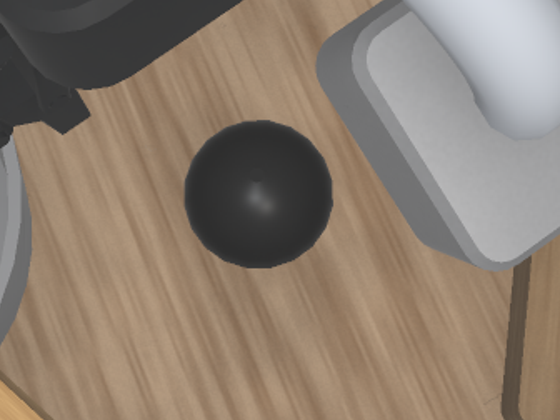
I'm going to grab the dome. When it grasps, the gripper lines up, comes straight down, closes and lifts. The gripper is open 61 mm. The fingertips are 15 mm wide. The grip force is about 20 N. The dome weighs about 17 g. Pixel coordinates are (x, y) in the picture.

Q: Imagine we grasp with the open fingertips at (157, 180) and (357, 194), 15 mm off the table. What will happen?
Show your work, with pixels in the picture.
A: Way in: clear.
The fingers overlap it by 9 mm from their tips.
They meet a corner or a slope.
That's too steep for friction to hold.
Answer: It slips out of the fingers as they lift.
